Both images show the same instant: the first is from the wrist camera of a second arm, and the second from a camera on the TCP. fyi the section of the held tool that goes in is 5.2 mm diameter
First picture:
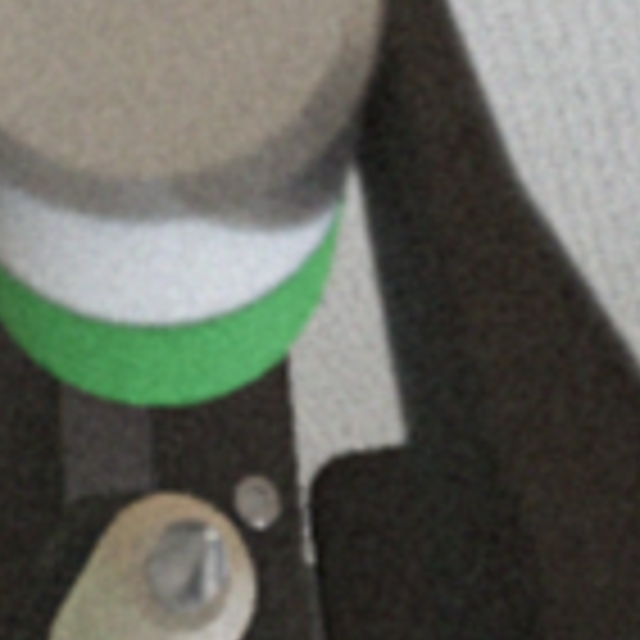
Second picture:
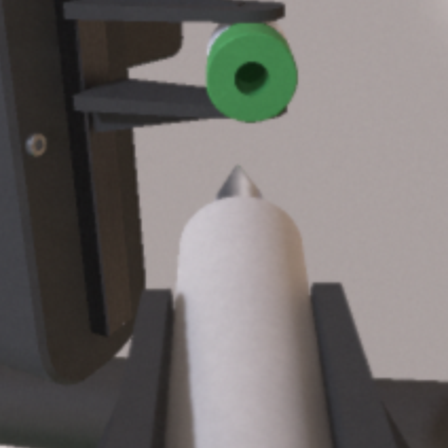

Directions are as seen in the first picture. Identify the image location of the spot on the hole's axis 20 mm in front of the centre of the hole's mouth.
(159, 344)

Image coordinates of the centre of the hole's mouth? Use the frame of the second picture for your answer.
(251, 78)

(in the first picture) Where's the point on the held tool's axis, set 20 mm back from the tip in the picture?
(167, 588)

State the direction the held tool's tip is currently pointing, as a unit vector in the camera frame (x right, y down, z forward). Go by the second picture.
[0.06, -0.48, 0.88]

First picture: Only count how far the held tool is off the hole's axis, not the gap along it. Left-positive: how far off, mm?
-3.0 mm

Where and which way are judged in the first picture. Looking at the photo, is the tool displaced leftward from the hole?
No

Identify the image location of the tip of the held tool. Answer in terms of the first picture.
(211, 534)

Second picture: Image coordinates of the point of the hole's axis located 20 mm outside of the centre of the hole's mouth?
(256, 110)

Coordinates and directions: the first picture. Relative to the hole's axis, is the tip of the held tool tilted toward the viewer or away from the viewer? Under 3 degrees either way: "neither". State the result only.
neither

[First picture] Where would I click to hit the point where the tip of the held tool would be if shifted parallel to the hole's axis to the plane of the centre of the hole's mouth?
(221, 291)

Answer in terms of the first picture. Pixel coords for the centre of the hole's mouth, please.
(152, 218)

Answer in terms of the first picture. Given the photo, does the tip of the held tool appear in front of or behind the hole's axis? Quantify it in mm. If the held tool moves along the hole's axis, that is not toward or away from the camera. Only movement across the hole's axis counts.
3.1 mm in front

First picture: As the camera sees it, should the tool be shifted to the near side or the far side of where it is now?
the far side

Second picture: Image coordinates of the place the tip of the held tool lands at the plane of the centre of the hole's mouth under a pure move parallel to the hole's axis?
(232, 64)

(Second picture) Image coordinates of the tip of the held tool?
(238, 168)

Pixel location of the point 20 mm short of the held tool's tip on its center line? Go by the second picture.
(241, 271)

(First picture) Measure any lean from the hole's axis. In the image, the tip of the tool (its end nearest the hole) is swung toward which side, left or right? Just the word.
right
